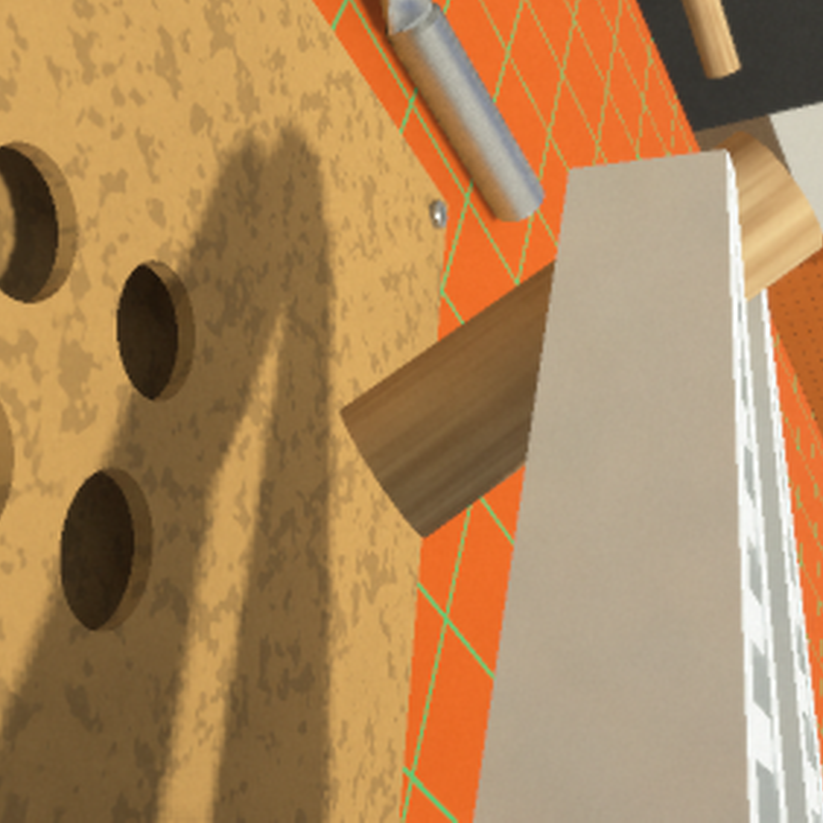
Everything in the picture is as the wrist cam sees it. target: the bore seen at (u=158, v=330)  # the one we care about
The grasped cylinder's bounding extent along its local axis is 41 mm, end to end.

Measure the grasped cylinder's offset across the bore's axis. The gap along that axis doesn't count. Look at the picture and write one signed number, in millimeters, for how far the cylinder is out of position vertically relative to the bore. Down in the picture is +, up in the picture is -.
+14.4 mm
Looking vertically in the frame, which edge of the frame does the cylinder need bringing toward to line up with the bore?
The top edge
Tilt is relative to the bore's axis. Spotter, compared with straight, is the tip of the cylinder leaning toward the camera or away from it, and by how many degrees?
Toward the camera, 17°
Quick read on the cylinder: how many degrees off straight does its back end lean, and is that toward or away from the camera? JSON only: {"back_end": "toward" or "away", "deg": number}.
{"back_end": "away", "deg": 17}
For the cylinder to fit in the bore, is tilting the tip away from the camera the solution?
Yes
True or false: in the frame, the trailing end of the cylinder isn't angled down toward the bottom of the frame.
True
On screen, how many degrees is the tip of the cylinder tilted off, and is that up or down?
29°, down
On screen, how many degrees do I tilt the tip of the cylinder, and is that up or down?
29°, up
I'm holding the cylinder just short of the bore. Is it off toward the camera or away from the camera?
It's off toward the camera.
